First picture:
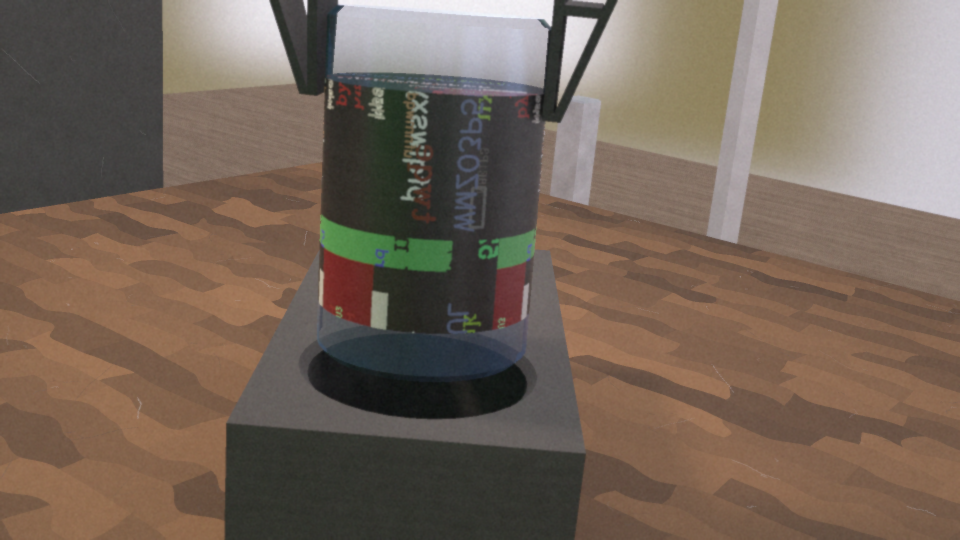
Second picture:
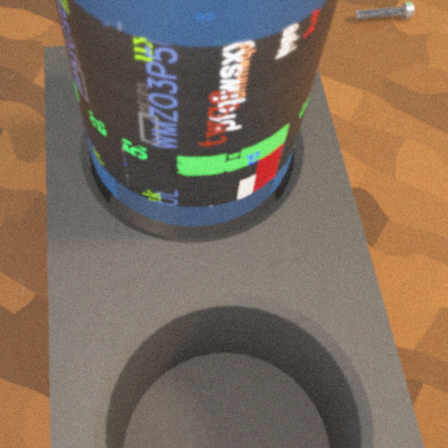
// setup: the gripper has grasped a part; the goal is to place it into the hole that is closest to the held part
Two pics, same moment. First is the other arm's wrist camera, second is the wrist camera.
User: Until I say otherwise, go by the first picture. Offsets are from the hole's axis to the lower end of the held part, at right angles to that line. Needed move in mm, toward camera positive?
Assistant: 1.4 mm
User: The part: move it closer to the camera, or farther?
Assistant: Closer
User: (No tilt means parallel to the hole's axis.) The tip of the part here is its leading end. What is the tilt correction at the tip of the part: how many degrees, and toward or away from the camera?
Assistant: 3.5° away from the camera
